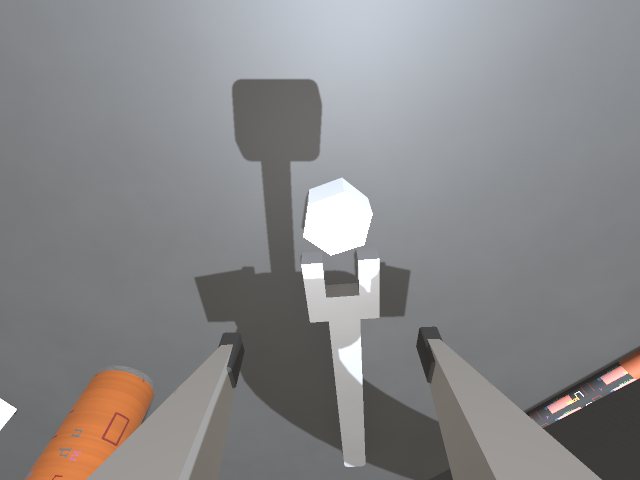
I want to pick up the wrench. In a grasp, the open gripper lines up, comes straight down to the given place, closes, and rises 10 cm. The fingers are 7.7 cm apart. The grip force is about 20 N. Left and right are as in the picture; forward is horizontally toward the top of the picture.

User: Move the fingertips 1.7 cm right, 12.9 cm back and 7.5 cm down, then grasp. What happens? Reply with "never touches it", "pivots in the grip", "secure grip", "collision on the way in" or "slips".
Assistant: secure grip

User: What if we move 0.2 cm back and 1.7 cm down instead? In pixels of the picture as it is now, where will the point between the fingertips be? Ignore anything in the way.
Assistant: (328, 314)

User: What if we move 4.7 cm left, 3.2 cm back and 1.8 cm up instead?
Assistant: (225, 420)
